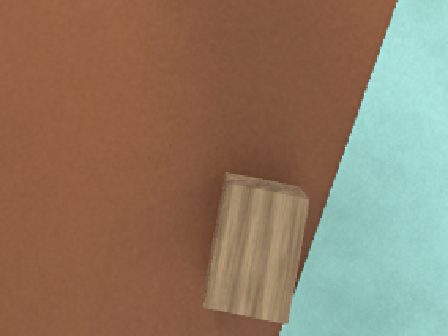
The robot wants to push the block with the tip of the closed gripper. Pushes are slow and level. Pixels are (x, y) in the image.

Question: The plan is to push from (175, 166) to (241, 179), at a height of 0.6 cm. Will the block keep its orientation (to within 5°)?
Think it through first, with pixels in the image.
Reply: In the image, it goes mostly right.
The center of mass is at (254, 242). Projected to the push's height, it's at (253, 236).
The push's line passes above the center of mass.
Pushing right, above the center of mass, turns it clockwise.
Answer: No.
